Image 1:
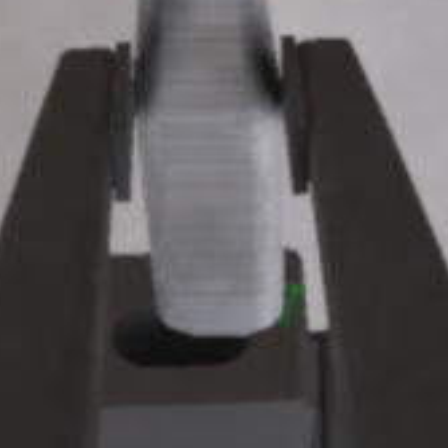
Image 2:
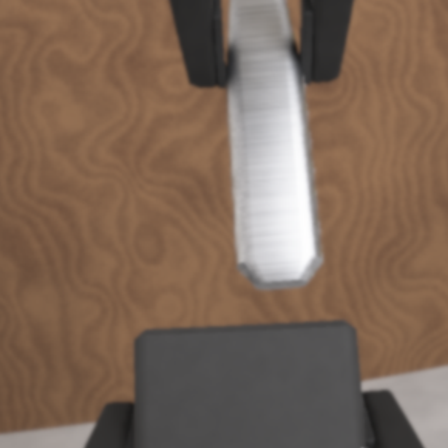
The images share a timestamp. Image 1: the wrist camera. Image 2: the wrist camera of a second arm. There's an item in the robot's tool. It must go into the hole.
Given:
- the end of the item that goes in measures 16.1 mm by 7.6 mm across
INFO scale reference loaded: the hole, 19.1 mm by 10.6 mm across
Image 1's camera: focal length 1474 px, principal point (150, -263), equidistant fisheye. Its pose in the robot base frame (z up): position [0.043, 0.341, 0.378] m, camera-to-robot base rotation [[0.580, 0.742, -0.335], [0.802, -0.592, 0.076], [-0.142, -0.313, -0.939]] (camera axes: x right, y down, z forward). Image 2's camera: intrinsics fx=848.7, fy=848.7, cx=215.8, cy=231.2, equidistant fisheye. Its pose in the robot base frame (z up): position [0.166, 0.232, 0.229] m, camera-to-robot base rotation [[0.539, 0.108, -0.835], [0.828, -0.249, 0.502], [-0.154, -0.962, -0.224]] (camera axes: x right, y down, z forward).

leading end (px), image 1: (220, 321)
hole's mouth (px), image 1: (181, 334)
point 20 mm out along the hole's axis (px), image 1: (176, 250)
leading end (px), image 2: (281, 284)
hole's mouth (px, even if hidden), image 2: (255, 343)
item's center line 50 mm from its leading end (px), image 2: (262, 56)
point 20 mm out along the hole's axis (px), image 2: (250, 243)
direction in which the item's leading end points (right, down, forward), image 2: [0.05, 0.92, -0.38]
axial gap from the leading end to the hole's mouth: 9.6 mm
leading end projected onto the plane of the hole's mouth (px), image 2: (284, 335)
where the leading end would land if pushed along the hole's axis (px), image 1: (221, 359)
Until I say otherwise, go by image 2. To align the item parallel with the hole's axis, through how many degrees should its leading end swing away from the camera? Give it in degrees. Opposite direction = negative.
-2
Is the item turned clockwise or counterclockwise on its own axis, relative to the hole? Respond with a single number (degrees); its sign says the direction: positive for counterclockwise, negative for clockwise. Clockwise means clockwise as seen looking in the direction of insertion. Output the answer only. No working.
-3
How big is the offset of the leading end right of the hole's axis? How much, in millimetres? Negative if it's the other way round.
5.4
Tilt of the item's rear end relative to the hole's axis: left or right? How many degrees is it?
left, 1°
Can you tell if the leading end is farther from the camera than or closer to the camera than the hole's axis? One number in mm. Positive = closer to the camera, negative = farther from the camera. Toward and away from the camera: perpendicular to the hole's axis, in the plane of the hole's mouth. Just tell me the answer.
4.1
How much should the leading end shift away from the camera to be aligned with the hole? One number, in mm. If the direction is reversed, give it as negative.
4.1
